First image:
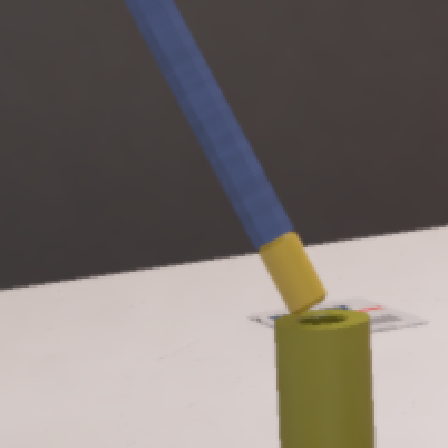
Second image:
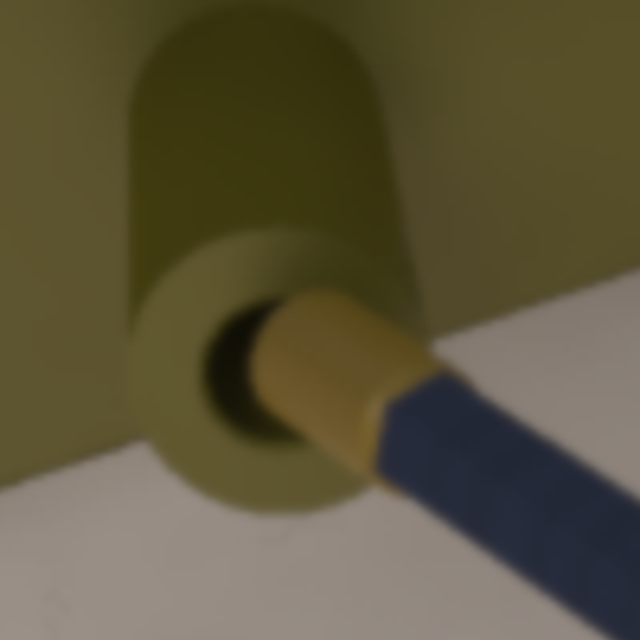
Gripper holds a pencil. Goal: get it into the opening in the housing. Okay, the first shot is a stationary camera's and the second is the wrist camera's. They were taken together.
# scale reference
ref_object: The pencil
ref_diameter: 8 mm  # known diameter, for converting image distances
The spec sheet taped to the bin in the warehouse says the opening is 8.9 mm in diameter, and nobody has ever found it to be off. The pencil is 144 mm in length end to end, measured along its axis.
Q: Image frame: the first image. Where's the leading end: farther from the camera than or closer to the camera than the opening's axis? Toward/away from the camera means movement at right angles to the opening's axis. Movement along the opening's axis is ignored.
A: Closer

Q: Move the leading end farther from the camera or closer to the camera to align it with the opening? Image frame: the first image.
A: Farther

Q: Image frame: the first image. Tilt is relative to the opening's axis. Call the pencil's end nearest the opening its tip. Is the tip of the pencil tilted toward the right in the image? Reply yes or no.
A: yes

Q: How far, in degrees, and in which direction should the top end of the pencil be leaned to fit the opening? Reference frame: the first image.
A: 25.2° to the right

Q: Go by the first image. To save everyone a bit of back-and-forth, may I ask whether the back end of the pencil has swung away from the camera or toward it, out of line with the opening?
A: Away
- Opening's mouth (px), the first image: [322, 319]
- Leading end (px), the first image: [310, 307]
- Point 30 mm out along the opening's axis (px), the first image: [315, 160]
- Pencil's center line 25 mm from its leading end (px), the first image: [248, 189]
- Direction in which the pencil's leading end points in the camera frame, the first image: [0.47, 0.88, -0.04]
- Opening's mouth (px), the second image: [281, 375]
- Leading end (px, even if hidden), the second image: [305, 351]
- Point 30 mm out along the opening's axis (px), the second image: [302, 585]
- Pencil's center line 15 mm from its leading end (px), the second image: [437, 441]
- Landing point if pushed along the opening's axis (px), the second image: [303, 334]
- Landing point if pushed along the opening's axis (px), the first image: [311, 322]

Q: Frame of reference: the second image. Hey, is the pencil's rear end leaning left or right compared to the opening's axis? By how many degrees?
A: 26.5 deg right

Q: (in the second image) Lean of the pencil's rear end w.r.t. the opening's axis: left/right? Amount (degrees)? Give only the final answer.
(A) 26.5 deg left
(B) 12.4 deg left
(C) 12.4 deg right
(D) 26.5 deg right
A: D
